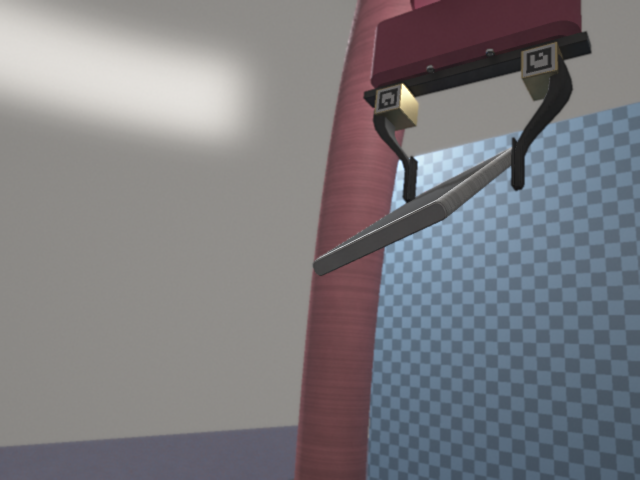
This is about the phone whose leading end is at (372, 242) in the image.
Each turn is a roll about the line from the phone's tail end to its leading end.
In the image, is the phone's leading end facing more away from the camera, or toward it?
Toward

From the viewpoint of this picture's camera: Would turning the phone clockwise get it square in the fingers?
Yes
